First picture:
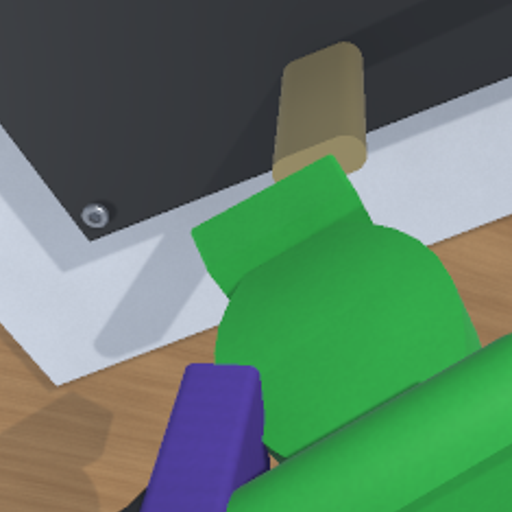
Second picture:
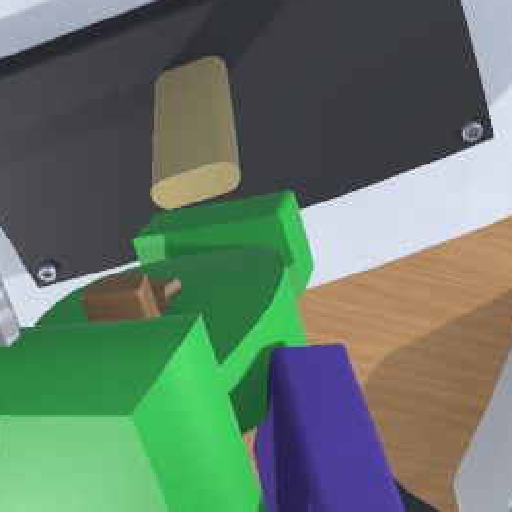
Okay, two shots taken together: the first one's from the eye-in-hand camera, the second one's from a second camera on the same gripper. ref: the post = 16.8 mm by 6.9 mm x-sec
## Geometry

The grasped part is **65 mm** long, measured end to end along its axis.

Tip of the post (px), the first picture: (319, 164)
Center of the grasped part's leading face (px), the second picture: (233, 241)

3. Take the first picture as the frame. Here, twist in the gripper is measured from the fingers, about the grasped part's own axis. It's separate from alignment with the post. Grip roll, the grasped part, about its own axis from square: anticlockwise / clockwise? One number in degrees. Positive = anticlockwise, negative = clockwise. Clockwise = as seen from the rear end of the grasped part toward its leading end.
21
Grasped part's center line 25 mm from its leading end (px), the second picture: (182, 322)
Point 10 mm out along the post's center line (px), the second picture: (196, 218)
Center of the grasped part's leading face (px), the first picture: (280, 222)
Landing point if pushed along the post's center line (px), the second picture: (227, 181)

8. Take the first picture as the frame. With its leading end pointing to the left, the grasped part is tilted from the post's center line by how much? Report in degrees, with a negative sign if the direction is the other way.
21

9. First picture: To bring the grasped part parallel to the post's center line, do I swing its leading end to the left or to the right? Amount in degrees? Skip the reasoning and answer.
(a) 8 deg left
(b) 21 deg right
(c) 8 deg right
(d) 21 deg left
b
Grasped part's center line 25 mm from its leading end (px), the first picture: (337, 327)
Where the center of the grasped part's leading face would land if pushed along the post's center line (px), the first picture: (285, 170)

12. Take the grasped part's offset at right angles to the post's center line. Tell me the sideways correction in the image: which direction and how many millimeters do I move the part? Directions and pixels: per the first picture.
Right, 5.5 mm

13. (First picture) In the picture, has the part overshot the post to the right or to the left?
It has overshot to the left.
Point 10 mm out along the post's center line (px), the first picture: (318, 192)

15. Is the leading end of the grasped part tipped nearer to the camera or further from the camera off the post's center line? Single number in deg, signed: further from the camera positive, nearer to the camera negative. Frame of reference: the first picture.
-7

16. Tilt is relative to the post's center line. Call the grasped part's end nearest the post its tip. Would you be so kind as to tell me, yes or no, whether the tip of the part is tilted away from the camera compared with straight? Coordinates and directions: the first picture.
No
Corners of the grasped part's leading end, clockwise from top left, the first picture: (187, 229), (331, 150), (366, 215), (233, 289)
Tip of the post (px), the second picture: (195, 185)

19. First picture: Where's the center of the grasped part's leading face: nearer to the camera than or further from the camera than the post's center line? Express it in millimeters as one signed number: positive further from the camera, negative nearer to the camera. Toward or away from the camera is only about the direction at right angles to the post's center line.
1.8

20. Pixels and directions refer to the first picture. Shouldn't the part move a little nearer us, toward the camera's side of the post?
Yes

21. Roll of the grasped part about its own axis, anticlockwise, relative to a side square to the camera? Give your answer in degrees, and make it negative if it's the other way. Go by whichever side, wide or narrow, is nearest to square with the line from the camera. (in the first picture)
4

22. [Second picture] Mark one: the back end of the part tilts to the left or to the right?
left

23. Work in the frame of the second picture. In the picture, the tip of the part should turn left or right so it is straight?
left

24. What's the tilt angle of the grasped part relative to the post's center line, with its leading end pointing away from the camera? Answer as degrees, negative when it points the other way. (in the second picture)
12

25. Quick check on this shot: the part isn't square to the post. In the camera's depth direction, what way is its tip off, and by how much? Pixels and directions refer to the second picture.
Away from the camera, 12°
